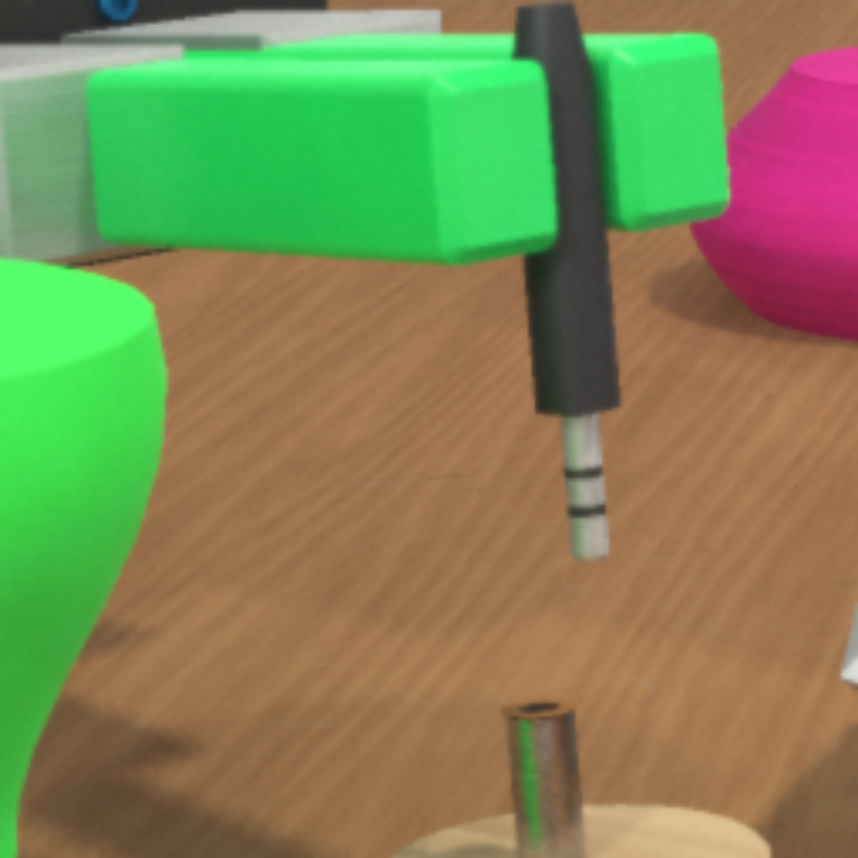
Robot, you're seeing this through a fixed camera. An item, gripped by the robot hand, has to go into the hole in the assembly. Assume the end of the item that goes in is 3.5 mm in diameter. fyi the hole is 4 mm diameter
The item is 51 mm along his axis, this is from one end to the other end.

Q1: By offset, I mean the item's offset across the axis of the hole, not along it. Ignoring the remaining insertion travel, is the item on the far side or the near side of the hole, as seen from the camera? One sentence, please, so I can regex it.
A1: It is on the near side.

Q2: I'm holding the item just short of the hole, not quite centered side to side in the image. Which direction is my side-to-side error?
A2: Rightward.

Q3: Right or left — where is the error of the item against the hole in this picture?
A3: Right

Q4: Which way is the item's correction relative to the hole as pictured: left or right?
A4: Left
